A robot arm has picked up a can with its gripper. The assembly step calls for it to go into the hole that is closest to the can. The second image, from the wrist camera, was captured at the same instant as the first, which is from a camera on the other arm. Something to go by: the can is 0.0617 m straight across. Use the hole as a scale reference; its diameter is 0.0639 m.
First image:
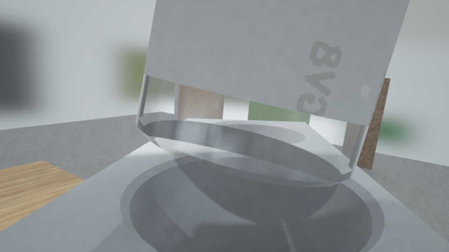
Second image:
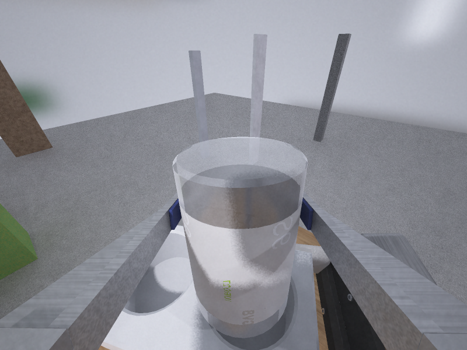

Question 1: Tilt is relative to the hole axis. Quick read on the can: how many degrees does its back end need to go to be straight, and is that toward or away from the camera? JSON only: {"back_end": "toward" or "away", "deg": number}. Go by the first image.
{"back_end": "toward", "deg": 3}
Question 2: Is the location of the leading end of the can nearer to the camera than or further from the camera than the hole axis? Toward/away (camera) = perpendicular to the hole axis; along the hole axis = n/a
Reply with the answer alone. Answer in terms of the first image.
Further
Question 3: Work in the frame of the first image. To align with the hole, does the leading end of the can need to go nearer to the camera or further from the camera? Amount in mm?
Nearer, 5.5 mm
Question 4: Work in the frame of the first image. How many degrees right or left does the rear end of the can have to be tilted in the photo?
12° left.
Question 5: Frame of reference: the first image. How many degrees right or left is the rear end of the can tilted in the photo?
12° right.
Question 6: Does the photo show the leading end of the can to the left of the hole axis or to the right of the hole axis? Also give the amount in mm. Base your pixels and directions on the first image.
Left, 1.9 mm
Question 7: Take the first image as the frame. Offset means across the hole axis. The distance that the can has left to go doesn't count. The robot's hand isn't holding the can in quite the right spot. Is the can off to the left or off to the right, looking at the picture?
It's off to the left.
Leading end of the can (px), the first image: (241, 144)
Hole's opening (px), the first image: (246, 185)
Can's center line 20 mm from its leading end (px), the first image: (256, 79)
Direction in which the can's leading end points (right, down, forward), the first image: [-0.22, 0.96, 0.16]
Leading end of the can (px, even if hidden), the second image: (241, 284)
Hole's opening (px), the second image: (249, 289)
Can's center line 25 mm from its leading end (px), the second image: (241, 258)
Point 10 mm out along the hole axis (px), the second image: (250, 283)
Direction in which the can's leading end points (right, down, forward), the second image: [0.02, 0.91, 0.42]
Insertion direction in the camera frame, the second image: [0.02, 0.80, 0.60]
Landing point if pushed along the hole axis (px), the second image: (241, 290)
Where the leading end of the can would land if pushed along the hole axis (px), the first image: (240, 177)
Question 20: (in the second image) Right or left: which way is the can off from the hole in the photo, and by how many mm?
Left, 5.8 mm
